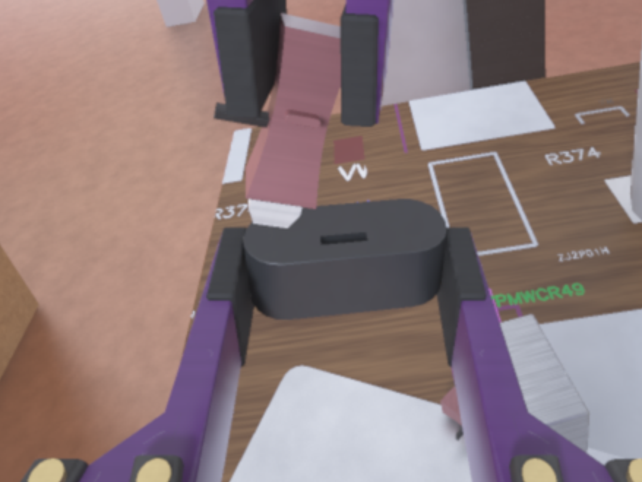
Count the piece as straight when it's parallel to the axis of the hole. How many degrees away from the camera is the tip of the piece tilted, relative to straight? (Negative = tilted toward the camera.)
-13°
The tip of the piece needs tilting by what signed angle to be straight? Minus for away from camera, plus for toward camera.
-13°
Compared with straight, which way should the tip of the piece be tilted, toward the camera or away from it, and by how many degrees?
Away from the camera, 13°
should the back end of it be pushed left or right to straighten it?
left
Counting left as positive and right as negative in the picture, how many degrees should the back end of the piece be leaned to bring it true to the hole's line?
16°
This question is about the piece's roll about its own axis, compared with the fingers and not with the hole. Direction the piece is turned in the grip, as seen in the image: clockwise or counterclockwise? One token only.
counterclockwise
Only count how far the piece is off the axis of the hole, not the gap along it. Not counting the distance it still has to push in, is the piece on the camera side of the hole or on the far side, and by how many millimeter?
On the camera side, 7.1 mm.
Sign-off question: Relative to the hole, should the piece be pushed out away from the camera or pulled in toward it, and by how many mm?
Out away from the camera, 7.1 mm
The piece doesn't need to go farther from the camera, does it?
Yes, it does.
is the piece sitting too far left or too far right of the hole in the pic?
too far left
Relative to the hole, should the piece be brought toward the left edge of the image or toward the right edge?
It should be brought toward the right edge.
